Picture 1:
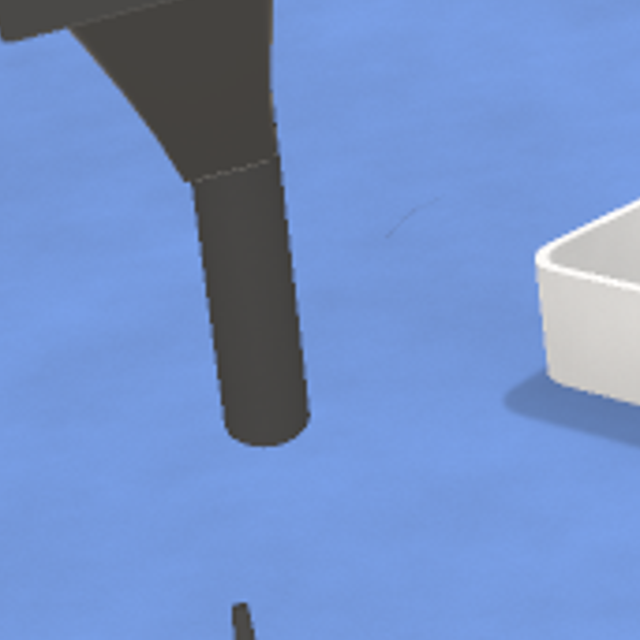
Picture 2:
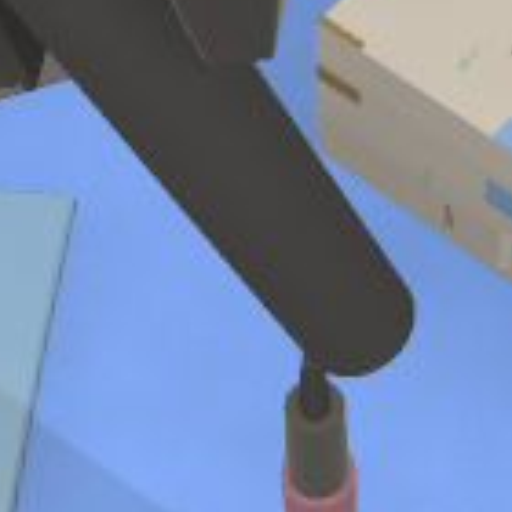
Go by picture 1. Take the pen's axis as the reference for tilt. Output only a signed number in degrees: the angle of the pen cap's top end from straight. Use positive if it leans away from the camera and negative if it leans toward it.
-19
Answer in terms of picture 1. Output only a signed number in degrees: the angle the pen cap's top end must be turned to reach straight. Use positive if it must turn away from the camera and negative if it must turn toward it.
19
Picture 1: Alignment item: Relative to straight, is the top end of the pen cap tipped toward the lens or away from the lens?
The top end is tipped 19° toward the lens.
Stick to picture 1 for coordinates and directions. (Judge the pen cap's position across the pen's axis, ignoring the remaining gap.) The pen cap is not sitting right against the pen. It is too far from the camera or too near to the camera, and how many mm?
Too far from the camera, by 4.5 mm.
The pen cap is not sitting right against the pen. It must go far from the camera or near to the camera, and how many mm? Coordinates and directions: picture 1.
Near to the camera, by 4.5 mm.
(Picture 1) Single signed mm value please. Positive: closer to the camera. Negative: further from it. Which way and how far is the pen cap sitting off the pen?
-4.5
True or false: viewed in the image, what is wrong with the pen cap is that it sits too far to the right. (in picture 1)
True
